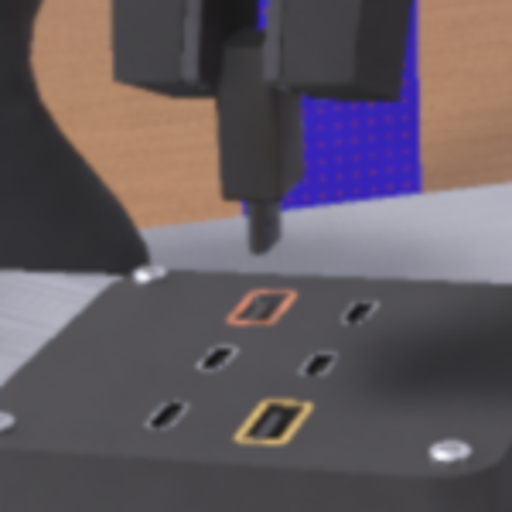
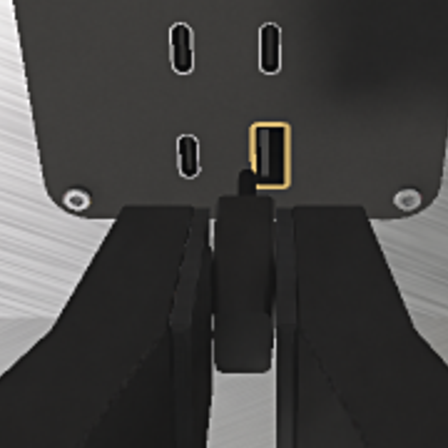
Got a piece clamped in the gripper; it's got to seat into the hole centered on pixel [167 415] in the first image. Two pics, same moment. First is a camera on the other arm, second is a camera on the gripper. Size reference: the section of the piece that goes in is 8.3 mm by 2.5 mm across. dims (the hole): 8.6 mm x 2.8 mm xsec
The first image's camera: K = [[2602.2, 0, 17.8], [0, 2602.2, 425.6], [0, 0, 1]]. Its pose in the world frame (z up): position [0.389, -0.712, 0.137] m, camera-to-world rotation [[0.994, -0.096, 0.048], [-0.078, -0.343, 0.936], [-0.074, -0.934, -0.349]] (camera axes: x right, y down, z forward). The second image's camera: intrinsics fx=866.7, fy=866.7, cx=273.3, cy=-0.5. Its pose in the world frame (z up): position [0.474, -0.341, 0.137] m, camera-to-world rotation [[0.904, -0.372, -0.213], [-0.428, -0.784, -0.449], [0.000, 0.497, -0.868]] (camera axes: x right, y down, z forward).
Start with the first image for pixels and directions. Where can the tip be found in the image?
(265, 245)

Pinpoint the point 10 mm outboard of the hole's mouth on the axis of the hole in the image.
(162, 337)

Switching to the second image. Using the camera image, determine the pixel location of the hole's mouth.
(188, 156)

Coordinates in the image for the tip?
(247, 190)

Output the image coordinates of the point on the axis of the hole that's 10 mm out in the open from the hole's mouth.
(182, 198)

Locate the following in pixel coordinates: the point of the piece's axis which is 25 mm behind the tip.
(242, 341)

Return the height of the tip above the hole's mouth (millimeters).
18.8 mm

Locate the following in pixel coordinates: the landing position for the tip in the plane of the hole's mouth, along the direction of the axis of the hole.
(251, 108)

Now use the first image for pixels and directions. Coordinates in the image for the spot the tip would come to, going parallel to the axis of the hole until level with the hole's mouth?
(271, 392)

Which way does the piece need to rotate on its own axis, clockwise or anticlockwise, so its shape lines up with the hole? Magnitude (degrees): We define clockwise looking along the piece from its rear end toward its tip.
0 deg

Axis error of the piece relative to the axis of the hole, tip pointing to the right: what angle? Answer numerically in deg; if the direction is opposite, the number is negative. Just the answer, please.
0

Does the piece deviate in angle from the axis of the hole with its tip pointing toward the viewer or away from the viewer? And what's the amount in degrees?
0 deg

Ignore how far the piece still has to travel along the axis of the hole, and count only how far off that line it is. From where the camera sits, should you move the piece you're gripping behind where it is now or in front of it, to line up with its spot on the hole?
In front

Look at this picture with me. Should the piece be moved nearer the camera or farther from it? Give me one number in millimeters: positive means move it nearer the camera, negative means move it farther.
+6.1 mm

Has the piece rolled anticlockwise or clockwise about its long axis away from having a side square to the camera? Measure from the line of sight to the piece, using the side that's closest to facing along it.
clockwise
